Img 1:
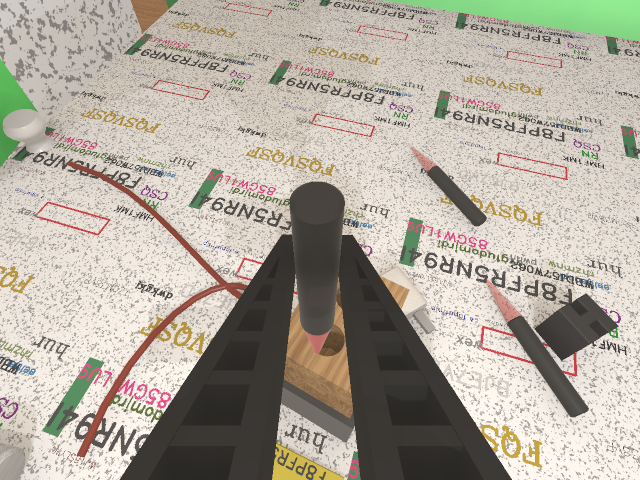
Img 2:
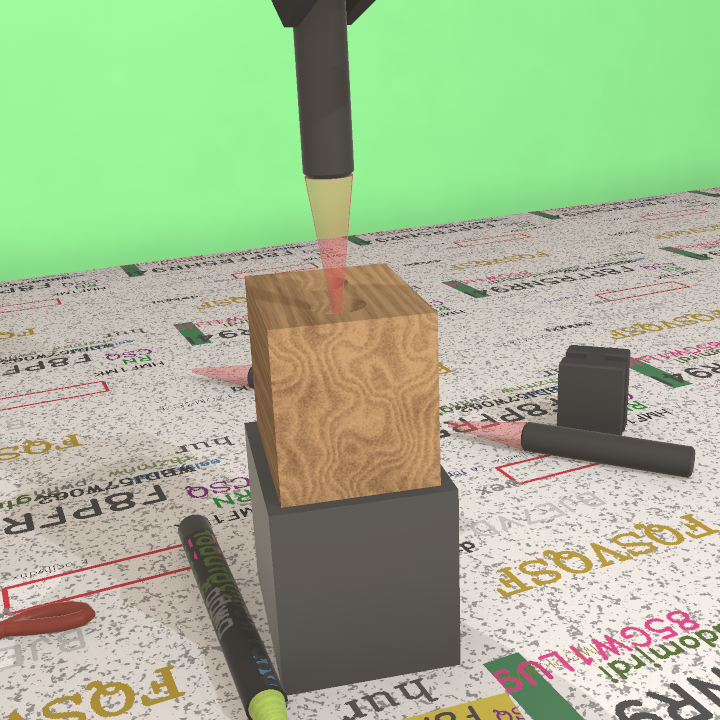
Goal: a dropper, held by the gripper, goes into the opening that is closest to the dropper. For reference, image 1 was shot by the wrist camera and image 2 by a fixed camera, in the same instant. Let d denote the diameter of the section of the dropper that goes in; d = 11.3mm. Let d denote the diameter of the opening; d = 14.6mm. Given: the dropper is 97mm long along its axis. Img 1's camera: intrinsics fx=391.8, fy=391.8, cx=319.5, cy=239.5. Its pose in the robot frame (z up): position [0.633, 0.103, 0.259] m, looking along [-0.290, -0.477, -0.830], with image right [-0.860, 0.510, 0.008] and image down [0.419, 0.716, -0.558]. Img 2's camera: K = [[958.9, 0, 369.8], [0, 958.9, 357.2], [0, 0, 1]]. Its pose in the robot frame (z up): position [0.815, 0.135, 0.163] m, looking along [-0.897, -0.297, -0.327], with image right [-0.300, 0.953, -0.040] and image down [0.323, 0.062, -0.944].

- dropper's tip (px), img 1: [317, 351]
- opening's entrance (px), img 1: [327, 339]
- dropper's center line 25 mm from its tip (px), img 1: [317, 328]
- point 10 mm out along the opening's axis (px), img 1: [328, 330]
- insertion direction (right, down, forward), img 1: [-0.01, 0.56, 0.83]
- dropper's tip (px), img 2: [336, 312]
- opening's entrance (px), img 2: [337, 305]
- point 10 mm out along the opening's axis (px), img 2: [334, 266]
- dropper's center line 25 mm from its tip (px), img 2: [330, 209]
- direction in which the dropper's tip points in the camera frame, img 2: [0.05, 0.94, 0.32]
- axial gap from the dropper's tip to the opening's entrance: 0.2 mm
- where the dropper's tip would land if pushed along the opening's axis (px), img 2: [336, 313]
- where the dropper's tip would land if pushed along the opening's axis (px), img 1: [317, 351]

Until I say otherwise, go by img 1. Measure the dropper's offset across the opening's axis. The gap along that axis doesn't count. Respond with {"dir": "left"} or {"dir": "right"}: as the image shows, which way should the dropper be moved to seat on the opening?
{"dir": "right"}

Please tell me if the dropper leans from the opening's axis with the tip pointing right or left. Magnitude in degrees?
0°

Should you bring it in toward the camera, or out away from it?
Out away from it

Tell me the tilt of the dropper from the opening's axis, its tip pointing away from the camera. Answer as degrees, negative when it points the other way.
0

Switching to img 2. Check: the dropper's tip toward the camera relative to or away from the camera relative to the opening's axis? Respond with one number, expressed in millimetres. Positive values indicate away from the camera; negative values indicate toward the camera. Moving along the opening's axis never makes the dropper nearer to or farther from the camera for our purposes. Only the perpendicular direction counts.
-6.7

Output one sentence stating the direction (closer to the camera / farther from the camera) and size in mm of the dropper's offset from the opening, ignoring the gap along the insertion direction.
The dropper is 6.7 mm closer to the camera.

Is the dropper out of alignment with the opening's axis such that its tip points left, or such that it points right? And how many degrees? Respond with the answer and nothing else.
0°
